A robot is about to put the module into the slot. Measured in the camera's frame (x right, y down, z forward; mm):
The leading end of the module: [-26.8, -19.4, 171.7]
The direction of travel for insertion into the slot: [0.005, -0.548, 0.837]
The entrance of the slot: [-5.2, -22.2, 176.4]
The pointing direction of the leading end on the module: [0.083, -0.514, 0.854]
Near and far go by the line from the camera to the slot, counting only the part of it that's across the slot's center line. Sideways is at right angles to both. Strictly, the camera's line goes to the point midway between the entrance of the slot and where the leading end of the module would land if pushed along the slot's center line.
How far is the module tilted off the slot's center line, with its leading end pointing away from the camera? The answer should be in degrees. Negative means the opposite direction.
1

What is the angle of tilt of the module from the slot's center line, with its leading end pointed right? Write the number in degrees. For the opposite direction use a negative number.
5

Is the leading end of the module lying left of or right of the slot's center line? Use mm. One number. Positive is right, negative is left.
-21.2
